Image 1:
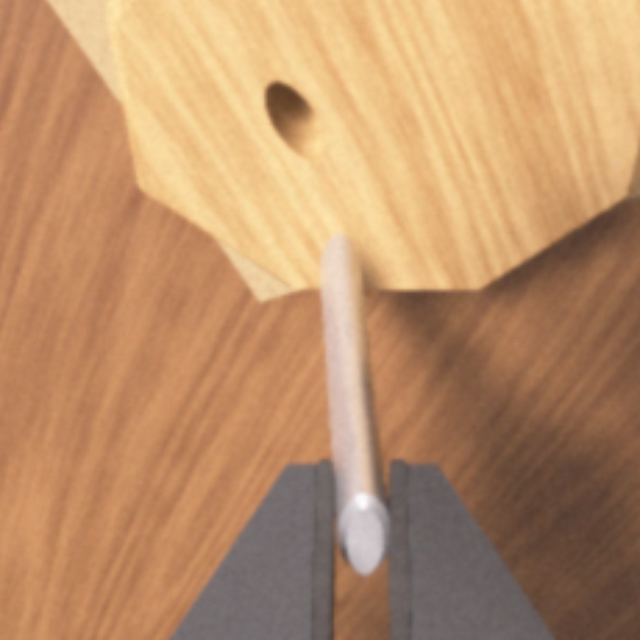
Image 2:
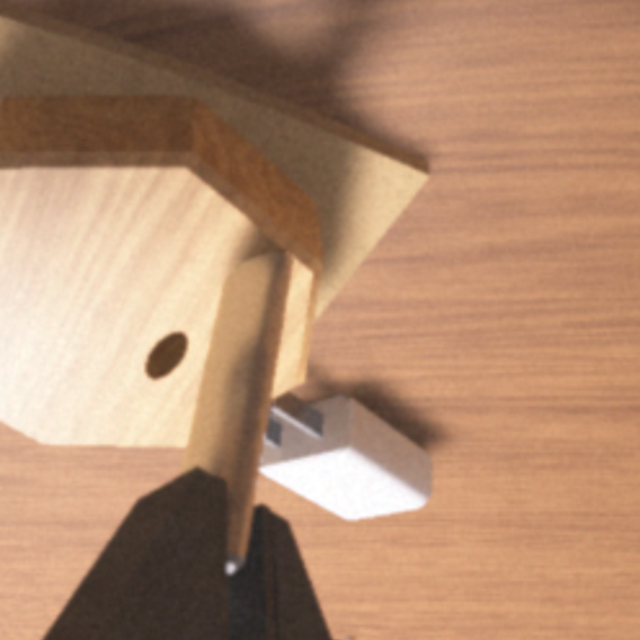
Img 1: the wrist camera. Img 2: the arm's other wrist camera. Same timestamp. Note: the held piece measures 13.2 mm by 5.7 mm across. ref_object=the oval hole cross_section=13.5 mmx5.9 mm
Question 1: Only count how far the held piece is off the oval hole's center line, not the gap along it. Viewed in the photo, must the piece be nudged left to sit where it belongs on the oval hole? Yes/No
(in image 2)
Yes
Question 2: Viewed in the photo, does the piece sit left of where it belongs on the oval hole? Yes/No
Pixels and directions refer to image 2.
No
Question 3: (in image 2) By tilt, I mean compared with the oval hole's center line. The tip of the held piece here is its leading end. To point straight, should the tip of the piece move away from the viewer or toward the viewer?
away
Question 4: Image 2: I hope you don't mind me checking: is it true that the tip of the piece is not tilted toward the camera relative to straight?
No
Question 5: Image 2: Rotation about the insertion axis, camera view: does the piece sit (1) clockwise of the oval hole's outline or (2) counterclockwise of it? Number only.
1
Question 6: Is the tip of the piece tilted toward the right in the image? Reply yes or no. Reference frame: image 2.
yes
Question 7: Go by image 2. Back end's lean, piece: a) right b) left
b
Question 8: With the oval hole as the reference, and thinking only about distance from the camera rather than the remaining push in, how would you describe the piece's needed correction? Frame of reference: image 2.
Further from the camera
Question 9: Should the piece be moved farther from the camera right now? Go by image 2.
Yes
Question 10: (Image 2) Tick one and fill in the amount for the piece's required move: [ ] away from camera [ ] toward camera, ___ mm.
Away from camera, 21 mm
